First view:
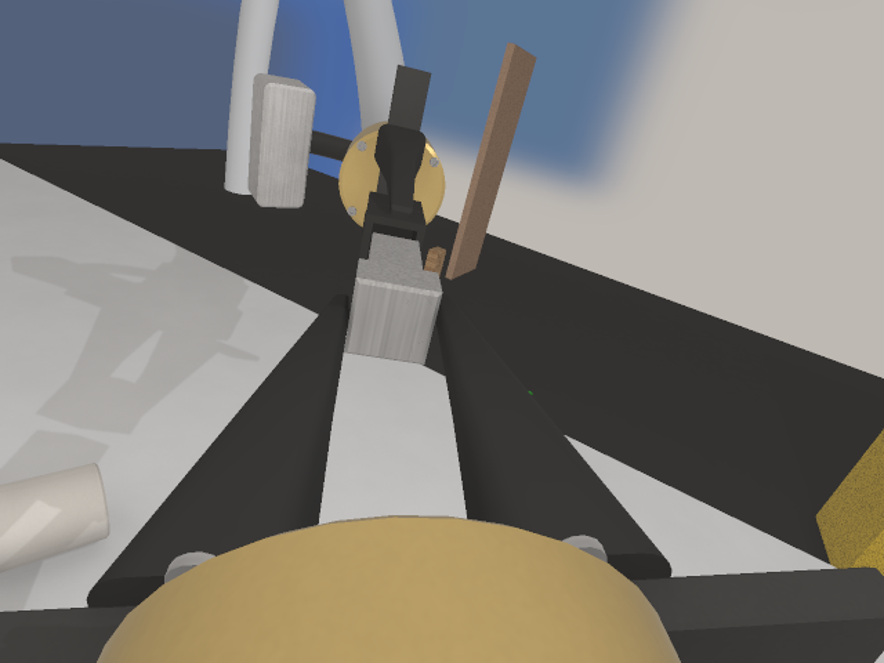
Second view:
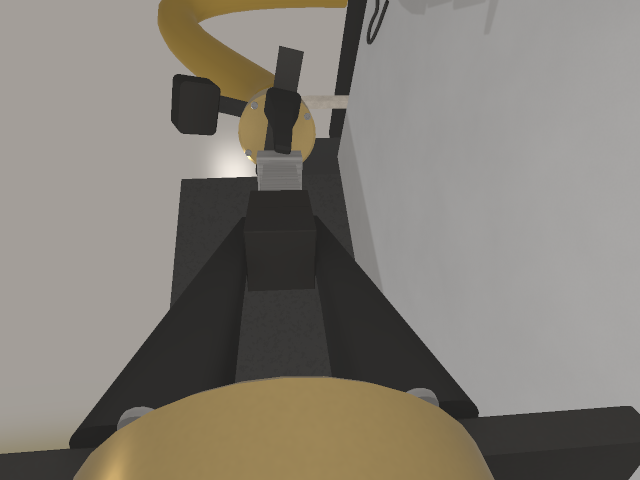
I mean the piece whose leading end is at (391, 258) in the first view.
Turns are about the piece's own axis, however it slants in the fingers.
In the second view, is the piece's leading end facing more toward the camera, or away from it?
toward
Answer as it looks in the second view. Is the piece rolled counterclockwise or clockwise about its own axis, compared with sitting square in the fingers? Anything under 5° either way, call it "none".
counterclockwise
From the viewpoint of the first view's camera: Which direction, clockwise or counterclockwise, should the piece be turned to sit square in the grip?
counterclockwise
